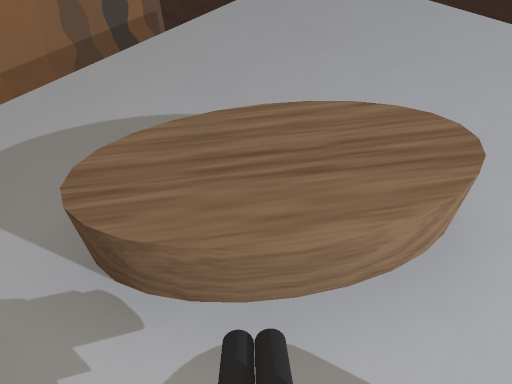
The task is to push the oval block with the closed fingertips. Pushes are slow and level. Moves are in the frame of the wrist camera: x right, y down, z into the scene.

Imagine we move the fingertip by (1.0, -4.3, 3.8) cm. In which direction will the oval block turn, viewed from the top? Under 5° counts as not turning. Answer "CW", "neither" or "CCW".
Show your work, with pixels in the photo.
The push goes from (254, 346) to (279, 201).
In the photo, it goes mostly up.
The center of mass is at (279, 193). Projected to the push's height, it's at (280, 176).
The push's line passes through the center of mass.
Pushing up, through the center of mass, slides it with almost no turn.
Answer: neither
